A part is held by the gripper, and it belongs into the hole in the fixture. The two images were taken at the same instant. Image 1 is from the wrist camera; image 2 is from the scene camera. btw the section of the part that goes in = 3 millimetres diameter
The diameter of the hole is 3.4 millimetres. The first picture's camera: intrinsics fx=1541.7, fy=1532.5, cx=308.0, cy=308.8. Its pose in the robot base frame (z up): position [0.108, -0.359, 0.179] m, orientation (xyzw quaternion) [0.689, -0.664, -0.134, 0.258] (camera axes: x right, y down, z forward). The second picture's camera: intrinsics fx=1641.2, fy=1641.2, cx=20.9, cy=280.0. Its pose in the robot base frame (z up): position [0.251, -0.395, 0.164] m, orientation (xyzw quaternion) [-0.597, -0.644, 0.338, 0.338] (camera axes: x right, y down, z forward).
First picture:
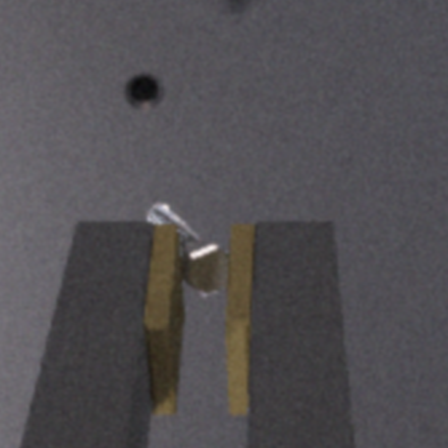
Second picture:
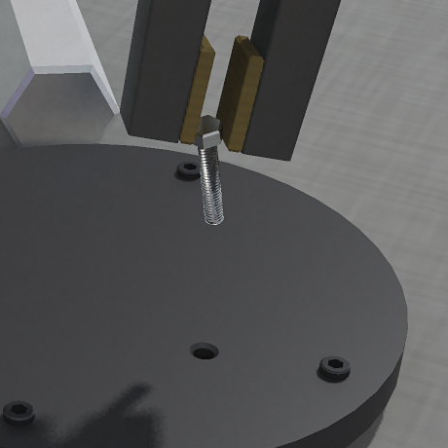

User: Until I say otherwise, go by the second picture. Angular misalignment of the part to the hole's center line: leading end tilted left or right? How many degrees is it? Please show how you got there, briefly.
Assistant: Leading end at [214, 219]
10 mm back along its center line: [209, 171]
If it were straight, that would be at [220, 163]
The difference has a component of 9.7 px left
At about 6.58 px/mm, that's 9.7 / 6.58 = 1.5 mm
Its back end leans asin(1.5 / 10) = 9° that way, so its leading end points right
Answer: right, 9°
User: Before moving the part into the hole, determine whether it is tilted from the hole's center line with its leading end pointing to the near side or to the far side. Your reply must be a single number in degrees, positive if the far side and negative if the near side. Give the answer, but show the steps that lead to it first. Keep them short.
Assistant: If it were straight, the part would be seen about 60° from end-on
It's seen about 47° from end-on
Its back end leans 60 - 47 = 13° to the near side, so its leading end points to the far side
Answer: 13
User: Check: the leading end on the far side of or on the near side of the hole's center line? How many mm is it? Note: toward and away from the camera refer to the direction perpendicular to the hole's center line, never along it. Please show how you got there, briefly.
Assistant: The second picture: leading end at [214, 219], hole at [204, 350]
The first picture: leading end at [160, 216], hole at [144, 91]
Let g be the gap along the axis, d the offset away from the second picture's camera, and s the offset to the right in the second picture
s ≈ -0.7 mm
In the second picture it looks 20.6 mm out along the axis: 0.82 g + 0.57 d = 20.6
In the first picture it looks 13.4 mm out along the axis: 0.42 g + 0.87 d - 0.25 s = 13.4
Solving: g = 21.9 mm, d = 4.6 mm
Answer: far side, 4.6 mm
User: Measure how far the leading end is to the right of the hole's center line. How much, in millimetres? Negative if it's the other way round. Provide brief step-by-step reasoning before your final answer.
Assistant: Leading end at [214, 219], hole at [204, 350]
Gap along the axis ≈ 21.9 mm
Pushed straight in, it lands at [201, 334]
Its miss has a component of 4.4 px left
Scale that way ≈ 6.19 px/mm
Offset = 4.4 / 6.19 = 0.7 mm
Answer: -0.7
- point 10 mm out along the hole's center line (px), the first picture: [150, 128]
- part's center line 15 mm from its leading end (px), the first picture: [198, 258]
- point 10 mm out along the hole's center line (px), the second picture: [209, 299]
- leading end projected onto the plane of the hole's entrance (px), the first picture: [145, 128]
